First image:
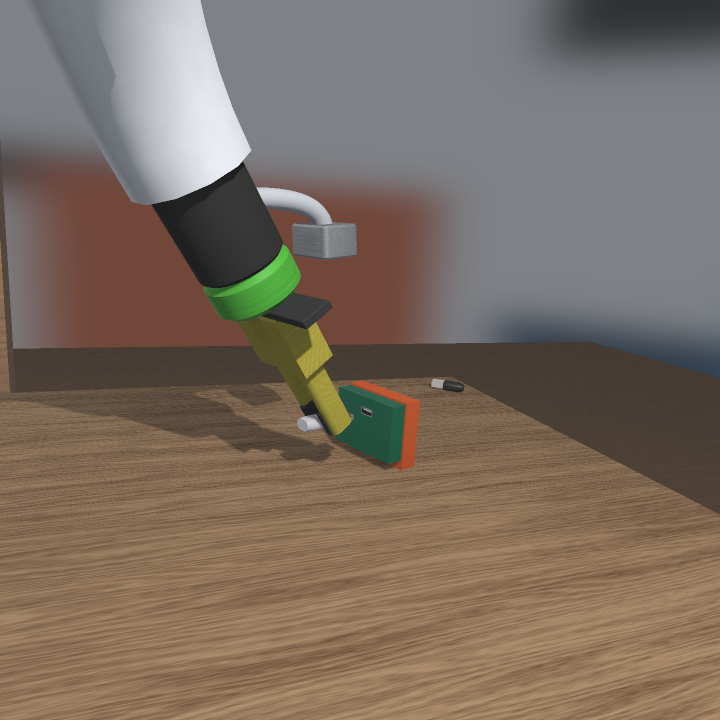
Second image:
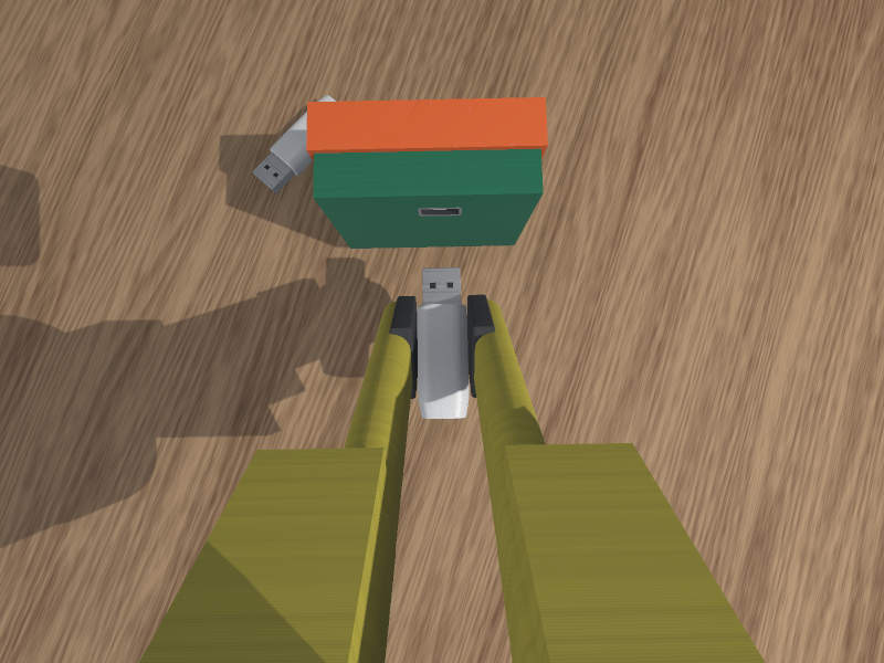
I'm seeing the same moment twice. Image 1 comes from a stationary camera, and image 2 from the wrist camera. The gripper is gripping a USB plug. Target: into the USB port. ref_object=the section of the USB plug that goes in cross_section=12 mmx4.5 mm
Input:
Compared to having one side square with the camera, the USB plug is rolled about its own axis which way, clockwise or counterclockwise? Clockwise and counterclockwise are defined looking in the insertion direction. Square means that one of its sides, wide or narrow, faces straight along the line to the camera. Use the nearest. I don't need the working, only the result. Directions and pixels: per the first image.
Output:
clockwise

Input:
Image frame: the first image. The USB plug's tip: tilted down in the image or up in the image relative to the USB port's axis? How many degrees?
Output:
0°

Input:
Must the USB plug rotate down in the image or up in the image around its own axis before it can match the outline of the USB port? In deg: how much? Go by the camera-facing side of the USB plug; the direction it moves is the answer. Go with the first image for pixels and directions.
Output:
0°

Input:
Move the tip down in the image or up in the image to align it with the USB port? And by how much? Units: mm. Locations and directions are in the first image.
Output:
0 mm
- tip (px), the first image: x=349, y=415
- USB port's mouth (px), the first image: x=366, y=411
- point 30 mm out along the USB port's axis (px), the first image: x=338, y=417
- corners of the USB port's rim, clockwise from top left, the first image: x=361, y=406, x=371, y=410, x=371, y=416, x=361, y=412
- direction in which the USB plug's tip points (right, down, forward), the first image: [0.75, -0.09, 0.65]
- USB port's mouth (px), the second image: x=440, y=211
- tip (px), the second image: x=441, y=269
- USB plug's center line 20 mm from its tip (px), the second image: x=442, y=331
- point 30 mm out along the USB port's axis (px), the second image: x=441, y=303
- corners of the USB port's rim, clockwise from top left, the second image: x=420, y=209, x=459, y=208, x=458, y=214, x=421, y=215
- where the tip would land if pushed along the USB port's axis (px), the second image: x=440, y=212
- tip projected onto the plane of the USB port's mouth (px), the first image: x=366, y=411
